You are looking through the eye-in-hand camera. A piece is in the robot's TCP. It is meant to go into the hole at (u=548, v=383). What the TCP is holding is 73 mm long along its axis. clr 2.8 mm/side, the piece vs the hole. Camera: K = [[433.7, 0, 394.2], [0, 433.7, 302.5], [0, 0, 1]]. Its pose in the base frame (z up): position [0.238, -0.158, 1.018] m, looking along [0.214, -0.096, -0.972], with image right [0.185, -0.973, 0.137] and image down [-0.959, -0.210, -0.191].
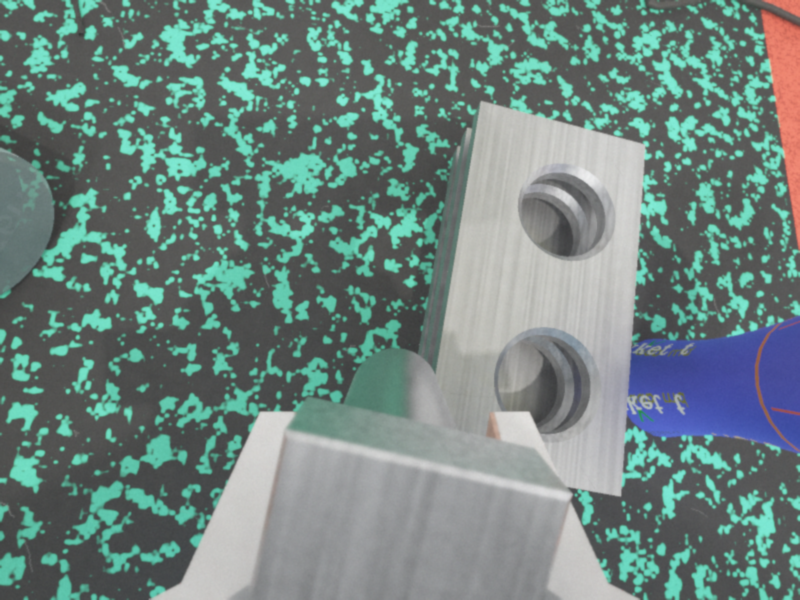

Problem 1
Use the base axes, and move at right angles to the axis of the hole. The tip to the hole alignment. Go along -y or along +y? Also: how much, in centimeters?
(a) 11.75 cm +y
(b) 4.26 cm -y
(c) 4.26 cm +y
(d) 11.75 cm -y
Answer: b
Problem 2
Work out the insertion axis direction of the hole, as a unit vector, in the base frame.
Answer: [0.00, 0.00, -1.00]
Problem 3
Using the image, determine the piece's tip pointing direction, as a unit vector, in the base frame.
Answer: [0.27, -0.08, -0.96]
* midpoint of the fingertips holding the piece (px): (394, 455)
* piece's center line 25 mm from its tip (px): (395, 424)
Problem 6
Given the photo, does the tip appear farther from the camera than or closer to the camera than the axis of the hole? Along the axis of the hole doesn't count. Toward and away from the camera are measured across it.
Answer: closer
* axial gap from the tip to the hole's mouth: 0.33 cm
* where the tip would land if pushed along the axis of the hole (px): (393, 390)
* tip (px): (395, 391)
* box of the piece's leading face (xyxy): [352, 348, 438, 433]
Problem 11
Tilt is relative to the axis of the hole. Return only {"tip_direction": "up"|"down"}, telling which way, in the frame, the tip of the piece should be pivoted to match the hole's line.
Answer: {"tip_direction": "down"}
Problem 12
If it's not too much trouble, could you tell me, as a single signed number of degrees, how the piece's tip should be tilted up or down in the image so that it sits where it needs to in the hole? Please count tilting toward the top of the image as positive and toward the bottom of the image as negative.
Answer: -15°
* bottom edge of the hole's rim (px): (552, 435)
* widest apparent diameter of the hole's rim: 102 px
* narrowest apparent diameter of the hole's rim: 92 px
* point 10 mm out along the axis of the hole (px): (567, 383)
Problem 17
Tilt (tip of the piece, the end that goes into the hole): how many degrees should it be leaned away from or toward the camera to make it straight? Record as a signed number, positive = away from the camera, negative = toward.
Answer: -8°
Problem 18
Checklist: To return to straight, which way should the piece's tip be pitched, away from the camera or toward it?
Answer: The tip should be pitched 8° toward the camera.
